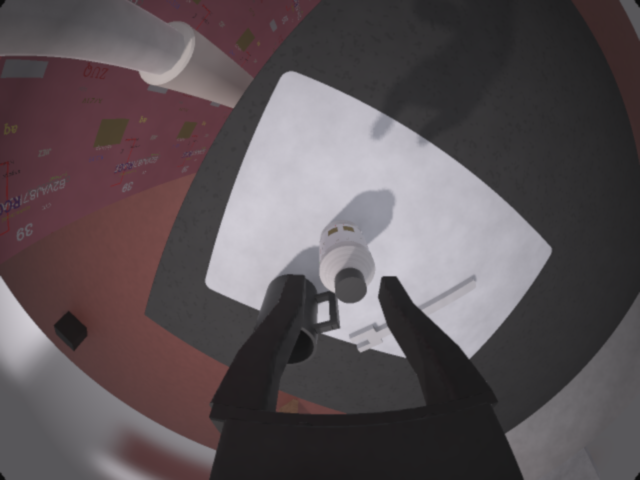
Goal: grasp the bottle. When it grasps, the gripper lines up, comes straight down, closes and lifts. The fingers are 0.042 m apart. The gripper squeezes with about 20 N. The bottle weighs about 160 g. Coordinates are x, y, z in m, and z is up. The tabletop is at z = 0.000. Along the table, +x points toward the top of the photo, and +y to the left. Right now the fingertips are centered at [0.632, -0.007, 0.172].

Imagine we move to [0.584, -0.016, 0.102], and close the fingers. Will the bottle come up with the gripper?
Yes

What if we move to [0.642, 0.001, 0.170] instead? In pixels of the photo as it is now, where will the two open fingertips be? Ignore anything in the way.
[291, 269] and [367, 270]

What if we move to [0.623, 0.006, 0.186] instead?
[281, 315] and [359, 317]

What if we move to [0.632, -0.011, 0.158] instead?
[313, 273] and [381, 274]

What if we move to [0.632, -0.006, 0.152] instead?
[306, 268] and [371, 270]

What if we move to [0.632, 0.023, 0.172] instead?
[253, 285] and [327, 288]

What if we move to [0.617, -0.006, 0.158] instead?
[306, 294] and [371, 295]

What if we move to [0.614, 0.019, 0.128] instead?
[276, 273] and [331, 275]

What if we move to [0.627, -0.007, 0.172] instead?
[305, 293] and [378, 294]
